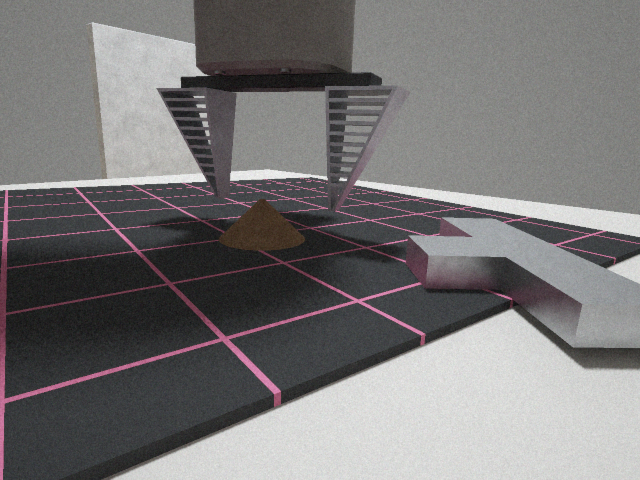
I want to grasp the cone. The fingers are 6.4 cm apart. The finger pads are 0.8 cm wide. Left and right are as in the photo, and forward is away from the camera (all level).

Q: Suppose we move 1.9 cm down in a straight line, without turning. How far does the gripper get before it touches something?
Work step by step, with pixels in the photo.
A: Path of the gripper's tip: [274, 203] to [274, 238]
Height above the table: 1.2 cm to -0.7 cm
After 1.3 cm, a finger hits the table at [335, 233].
Answer: About 1.3 cm
